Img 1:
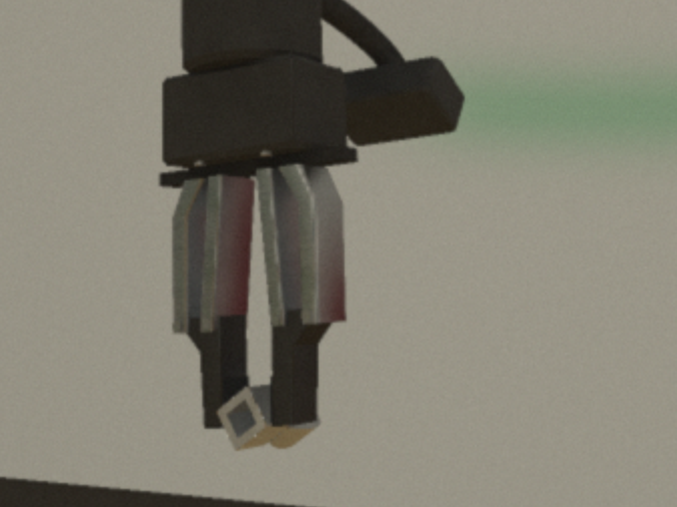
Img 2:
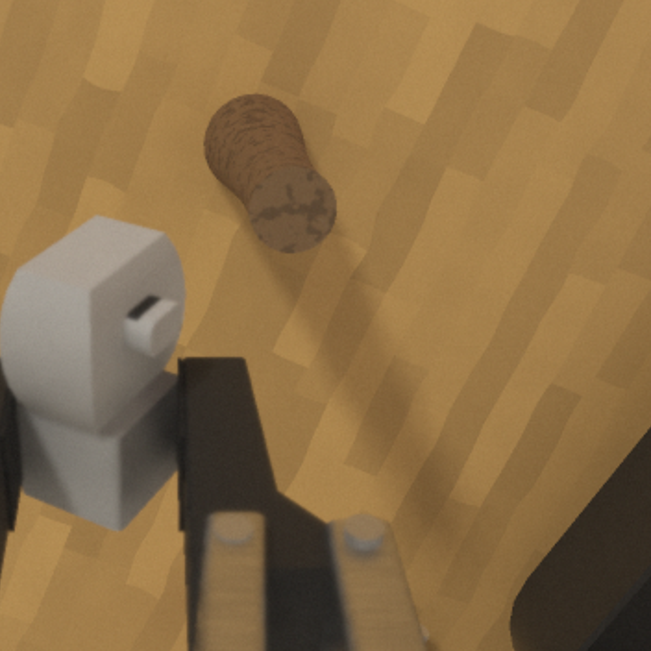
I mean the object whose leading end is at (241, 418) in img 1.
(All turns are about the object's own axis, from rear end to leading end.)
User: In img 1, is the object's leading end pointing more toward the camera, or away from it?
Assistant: toward
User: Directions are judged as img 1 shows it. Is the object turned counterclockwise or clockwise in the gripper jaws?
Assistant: counterclockwise
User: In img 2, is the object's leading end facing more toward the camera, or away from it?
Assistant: away
